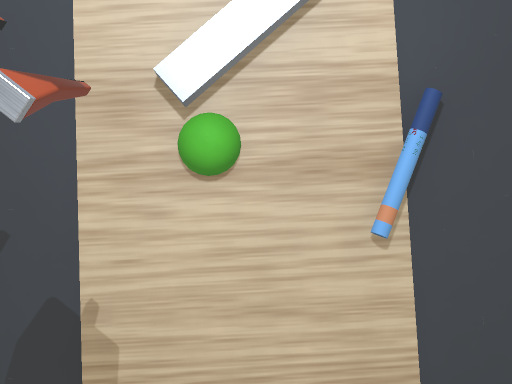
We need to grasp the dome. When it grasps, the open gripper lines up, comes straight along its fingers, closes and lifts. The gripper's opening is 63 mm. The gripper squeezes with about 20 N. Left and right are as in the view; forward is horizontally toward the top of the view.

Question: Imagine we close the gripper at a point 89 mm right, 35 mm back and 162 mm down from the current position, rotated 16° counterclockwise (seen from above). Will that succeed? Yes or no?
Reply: No
